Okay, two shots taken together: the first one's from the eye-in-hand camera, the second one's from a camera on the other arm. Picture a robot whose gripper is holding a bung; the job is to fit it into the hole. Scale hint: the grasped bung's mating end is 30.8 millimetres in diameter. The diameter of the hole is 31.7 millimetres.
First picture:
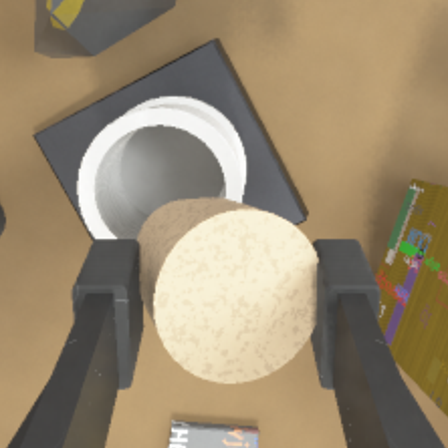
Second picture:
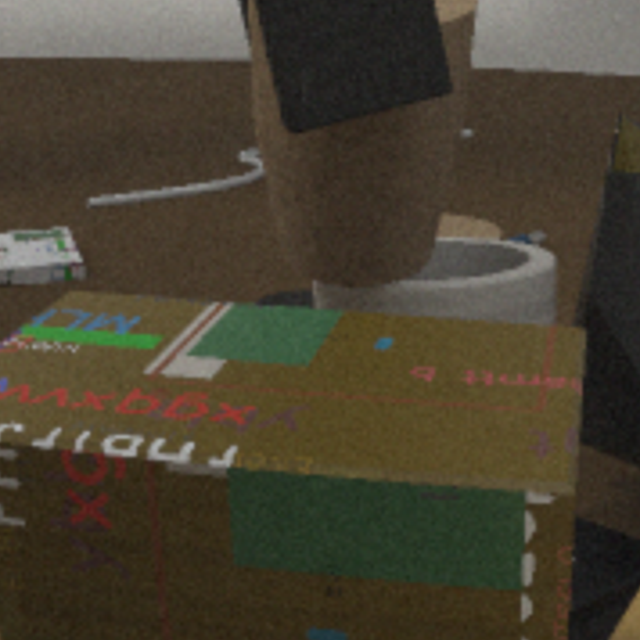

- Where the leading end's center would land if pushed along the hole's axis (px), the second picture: (358, 273)
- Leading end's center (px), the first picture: (184, 248)
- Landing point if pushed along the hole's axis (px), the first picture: (185, 244)
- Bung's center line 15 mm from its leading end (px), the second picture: (358, 160)
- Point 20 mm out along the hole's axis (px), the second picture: (430, 136)
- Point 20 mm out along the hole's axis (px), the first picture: (151, 204)
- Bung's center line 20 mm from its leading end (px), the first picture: (209, 269)
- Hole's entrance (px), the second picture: (433, 259)
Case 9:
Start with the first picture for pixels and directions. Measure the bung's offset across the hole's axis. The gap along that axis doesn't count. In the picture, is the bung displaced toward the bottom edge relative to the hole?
Yes
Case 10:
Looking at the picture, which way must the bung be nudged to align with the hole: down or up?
Up
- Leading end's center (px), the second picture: (357, 248)
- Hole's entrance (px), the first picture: (160, 190)
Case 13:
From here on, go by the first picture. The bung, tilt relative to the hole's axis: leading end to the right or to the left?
Left
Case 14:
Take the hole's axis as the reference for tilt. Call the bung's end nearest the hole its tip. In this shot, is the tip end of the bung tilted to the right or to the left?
It's tilted to the left.
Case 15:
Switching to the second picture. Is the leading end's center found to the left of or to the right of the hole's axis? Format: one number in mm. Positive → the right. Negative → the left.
-12.1
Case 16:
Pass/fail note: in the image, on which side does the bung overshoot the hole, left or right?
Left
